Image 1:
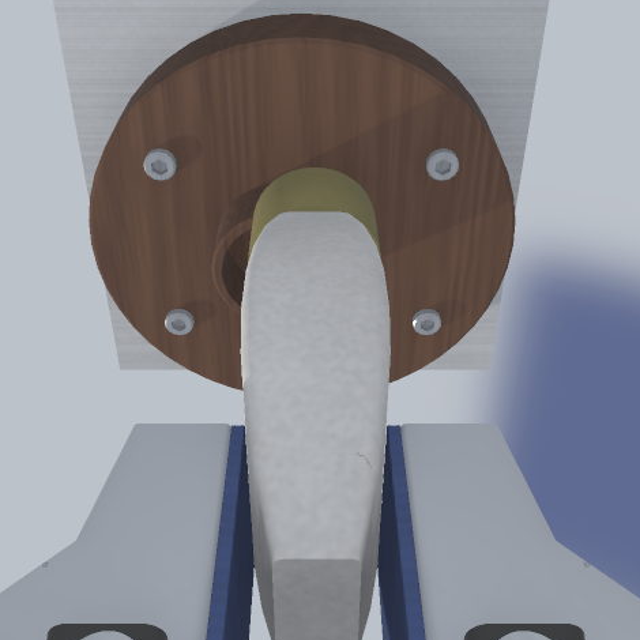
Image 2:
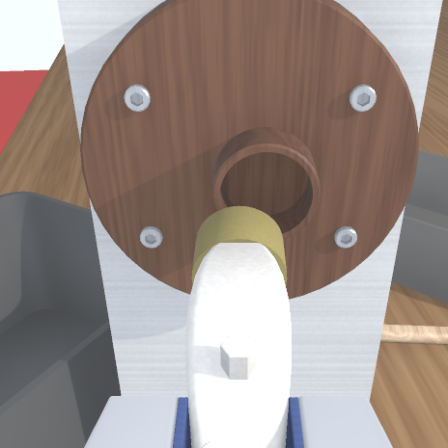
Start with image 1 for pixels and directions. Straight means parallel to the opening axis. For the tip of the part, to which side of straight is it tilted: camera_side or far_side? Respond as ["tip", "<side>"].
["tip", "far_side"]
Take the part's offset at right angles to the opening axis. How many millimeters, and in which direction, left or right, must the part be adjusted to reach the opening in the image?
4.4 mm, left
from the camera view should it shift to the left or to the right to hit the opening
to the left
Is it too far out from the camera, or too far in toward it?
Too far in toward the camera, 9.4 mm.
